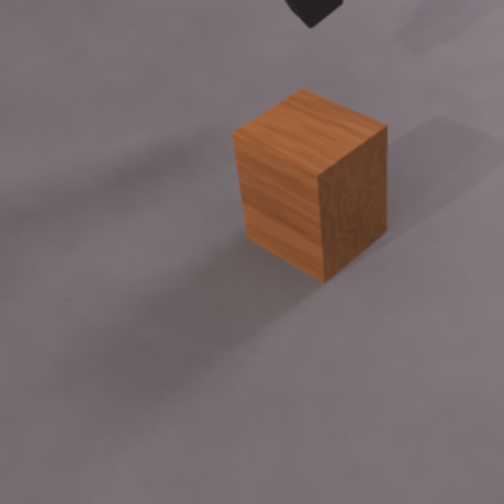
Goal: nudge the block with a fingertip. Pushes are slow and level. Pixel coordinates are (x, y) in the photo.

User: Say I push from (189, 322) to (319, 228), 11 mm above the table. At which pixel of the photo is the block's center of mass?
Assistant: (313, 184)

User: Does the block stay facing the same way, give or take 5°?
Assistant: No
